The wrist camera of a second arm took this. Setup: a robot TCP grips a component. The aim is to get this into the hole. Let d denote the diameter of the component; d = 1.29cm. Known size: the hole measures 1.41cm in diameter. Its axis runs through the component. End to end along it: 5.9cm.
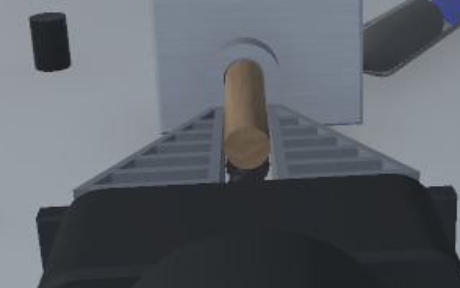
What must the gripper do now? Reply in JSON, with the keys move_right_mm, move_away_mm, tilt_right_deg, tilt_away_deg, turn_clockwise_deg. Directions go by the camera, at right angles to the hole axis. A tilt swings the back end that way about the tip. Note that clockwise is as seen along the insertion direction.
{"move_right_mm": 0.0, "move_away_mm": -0.1, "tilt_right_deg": 0, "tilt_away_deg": -1, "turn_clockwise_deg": 0}
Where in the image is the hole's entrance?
[244, 78]
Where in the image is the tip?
[244, 78]
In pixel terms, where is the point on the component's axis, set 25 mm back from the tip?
[245, 104]
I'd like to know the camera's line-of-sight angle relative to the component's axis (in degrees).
19
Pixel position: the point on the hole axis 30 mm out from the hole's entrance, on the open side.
[246, 109]
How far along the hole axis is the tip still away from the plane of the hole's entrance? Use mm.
0.2 mm
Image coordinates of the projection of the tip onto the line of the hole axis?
[244, 78]
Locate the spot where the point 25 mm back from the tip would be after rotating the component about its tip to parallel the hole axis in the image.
[246, 104]
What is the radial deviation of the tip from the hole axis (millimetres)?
0.1
